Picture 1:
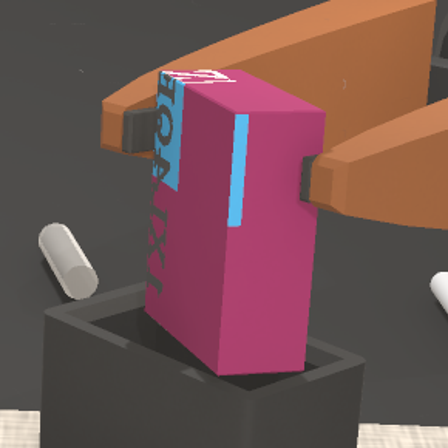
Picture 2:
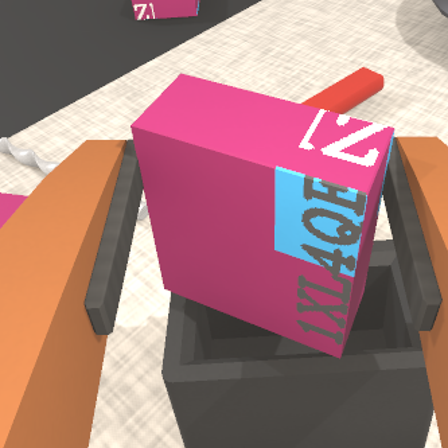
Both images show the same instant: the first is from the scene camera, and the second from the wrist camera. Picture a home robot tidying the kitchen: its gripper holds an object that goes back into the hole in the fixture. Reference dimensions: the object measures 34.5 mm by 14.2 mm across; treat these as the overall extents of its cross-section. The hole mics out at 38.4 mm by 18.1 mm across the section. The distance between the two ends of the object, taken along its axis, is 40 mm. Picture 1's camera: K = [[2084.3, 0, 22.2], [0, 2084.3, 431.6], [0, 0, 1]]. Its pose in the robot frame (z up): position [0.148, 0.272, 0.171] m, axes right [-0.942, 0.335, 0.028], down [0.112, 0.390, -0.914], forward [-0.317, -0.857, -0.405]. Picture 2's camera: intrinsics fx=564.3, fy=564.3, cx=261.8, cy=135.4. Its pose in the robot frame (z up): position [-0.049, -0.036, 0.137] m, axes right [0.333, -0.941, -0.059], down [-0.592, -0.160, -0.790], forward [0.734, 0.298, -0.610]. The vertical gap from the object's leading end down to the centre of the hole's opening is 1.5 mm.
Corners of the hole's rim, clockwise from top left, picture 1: (80, 313), (158, 291), (326, 358), (248, 384)
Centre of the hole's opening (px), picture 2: (298, 303)

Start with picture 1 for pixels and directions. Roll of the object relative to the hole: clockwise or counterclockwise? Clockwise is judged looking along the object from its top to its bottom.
Clockwise
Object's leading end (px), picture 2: (263, 291)
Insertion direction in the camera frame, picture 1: [-0.03, 0.91, 0.41]
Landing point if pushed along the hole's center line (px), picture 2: (264, 296)

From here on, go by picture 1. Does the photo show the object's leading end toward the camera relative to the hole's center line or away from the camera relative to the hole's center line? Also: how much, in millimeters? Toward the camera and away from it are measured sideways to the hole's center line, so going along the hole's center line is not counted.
Toward, 5.8 mm

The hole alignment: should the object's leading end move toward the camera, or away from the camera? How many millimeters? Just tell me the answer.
Away, 5.8 mm

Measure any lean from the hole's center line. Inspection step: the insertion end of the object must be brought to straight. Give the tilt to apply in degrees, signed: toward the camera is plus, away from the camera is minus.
-4°
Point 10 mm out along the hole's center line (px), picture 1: (204, 277)
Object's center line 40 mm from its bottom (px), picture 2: (262, 127)
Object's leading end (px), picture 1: (220, 340)
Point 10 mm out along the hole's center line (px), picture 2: (297, 268)
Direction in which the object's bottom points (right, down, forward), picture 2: [0.01, 0.76, 0.65]
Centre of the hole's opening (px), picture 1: (201, 335)
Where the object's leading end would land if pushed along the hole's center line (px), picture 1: (220, 349)
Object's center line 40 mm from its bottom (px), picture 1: (238, 92)

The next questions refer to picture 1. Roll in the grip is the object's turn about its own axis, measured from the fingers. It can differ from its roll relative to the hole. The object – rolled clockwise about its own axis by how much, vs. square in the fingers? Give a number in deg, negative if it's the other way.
24

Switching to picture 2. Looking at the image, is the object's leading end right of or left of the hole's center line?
Left

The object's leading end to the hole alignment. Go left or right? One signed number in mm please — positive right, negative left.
6.3
